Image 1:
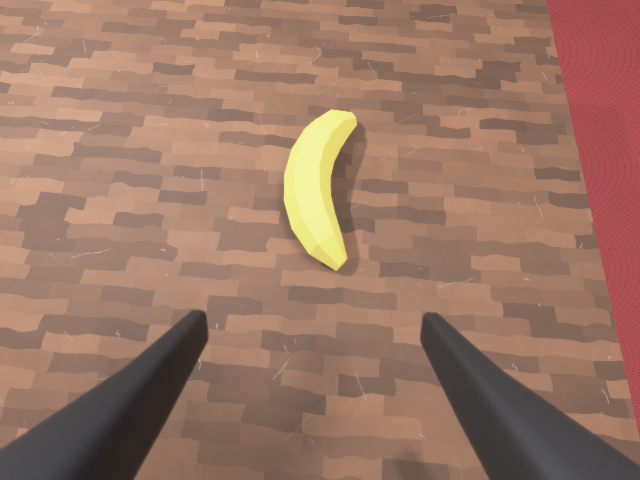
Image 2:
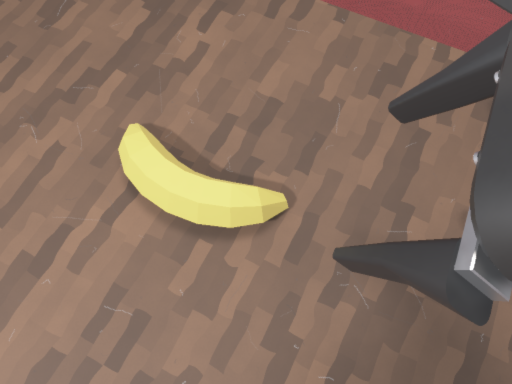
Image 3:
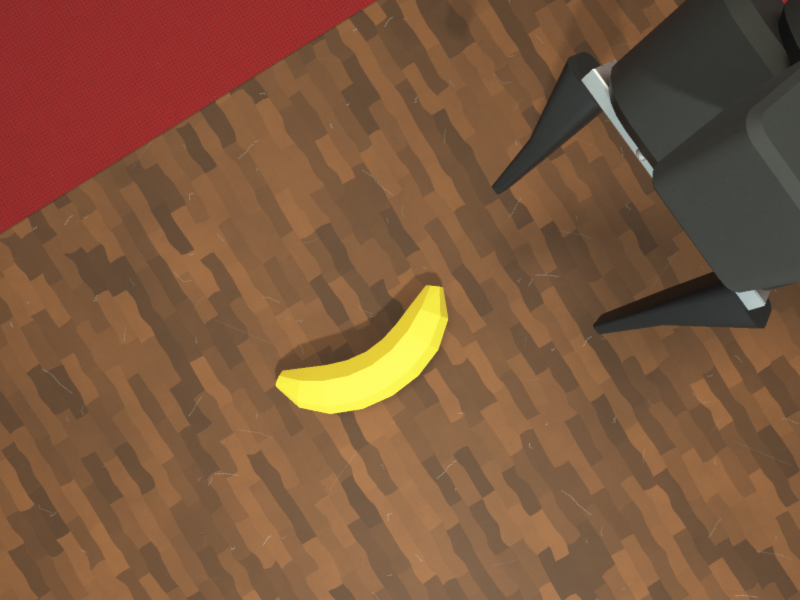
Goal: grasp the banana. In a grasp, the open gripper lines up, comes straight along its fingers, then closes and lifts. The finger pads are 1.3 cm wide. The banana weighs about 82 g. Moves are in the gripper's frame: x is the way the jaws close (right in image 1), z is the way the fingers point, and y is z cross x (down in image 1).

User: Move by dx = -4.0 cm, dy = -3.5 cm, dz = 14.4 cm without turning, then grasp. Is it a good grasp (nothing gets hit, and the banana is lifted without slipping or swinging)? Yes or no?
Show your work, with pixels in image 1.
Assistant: Open fingertips: [215, 180] and [314, 181]
Their height above the table: 0.9 cm
Way in: a finger hits the banana at [315, 194].
Answer: No
